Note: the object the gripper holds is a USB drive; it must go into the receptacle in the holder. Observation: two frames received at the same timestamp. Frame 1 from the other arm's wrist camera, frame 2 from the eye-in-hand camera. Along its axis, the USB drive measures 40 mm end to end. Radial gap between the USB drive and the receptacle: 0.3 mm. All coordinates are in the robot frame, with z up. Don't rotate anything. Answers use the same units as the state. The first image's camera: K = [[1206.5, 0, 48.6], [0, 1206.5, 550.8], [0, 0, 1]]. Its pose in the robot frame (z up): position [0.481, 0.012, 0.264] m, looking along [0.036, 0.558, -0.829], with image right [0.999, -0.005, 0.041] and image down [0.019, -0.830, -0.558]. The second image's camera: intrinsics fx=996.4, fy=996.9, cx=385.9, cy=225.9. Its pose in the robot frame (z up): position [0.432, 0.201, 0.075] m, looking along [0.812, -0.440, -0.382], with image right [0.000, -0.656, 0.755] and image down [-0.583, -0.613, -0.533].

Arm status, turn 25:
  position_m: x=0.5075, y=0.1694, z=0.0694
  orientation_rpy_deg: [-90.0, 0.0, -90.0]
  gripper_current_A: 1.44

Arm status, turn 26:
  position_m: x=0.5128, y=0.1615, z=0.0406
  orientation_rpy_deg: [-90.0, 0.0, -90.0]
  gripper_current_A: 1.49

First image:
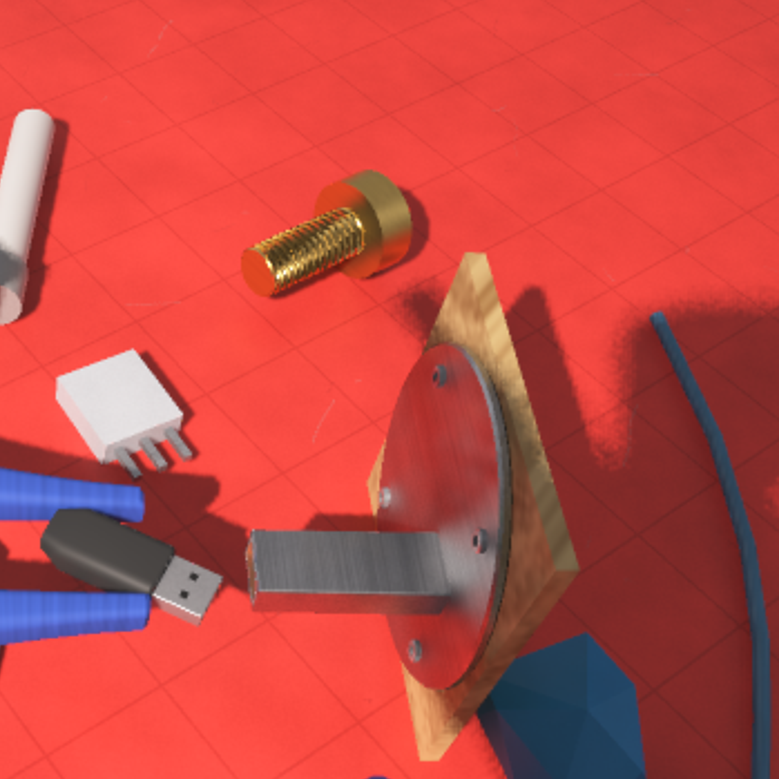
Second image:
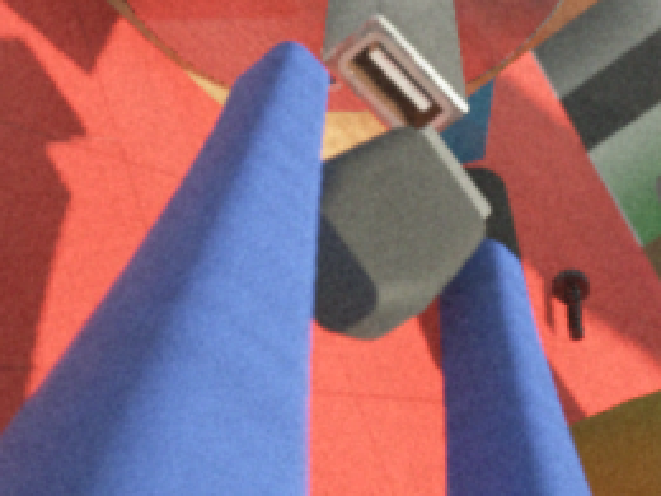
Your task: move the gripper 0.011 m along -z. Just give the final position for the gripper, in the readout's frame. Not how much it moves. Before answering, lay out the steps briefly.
Now at x=0.5128, y=0.1615, z=0.0406
Move by x=0.0000, y=0.0000, z=-0.0110
x: 0.5128 + 0.0000 = 0.5128
y: 0.1615 + 0.0000 = 0.1615
z: 0.0406 - 0.0110 = 0.0296
Answer: x=0.5128, y=0.1615, z=0.0296
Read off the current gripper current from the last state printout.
1.49 A
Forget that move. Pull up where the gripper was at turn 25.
x=0.5075, y=0.1694, z=0.0694
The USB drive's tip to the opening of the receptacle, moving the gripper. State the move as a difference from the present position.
x=0.0097, y=0.0085, z=-0.0002
